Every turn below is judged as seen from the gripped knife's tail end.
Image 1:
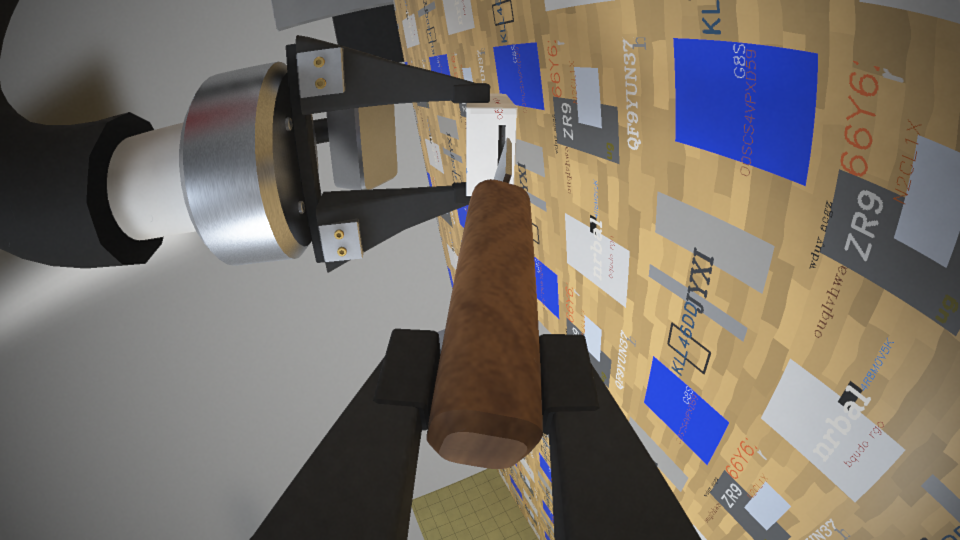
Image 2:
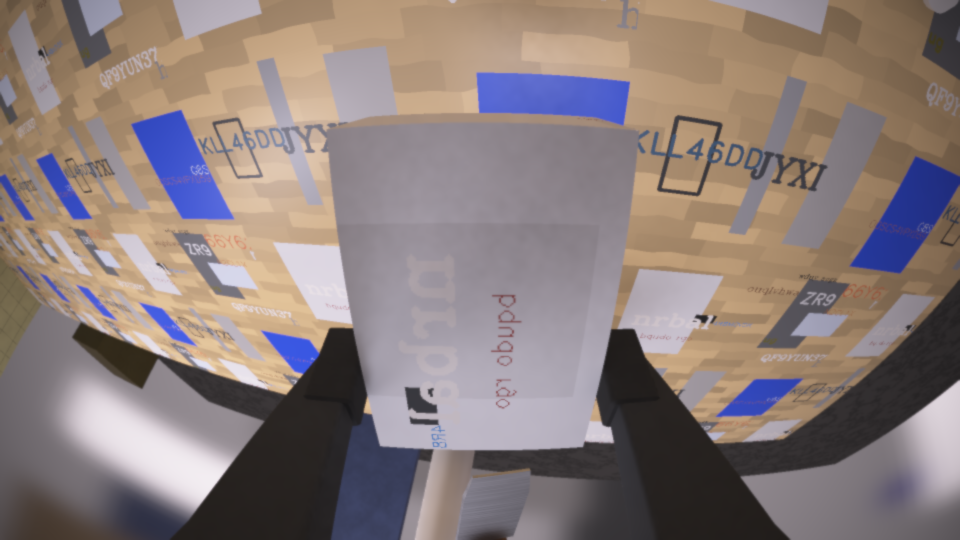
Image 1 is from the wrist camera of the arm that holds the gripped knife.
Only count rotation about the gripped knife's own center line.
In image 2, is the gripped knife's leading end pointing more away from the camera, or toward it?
Toward

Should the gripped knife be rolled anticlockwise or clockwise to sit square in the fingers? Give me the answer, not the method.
Anticlockwise
